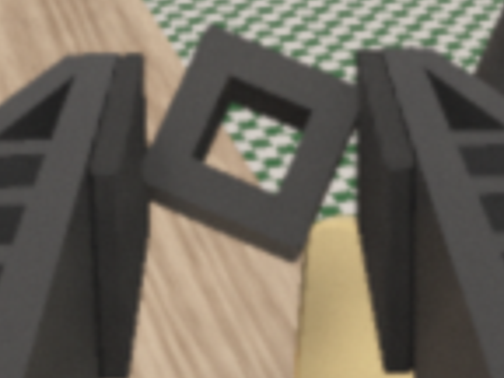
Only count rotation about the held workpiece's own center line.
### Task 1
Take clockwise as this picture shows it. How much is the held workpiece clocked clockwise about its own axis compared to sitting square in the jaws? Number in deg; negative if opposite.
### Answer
25
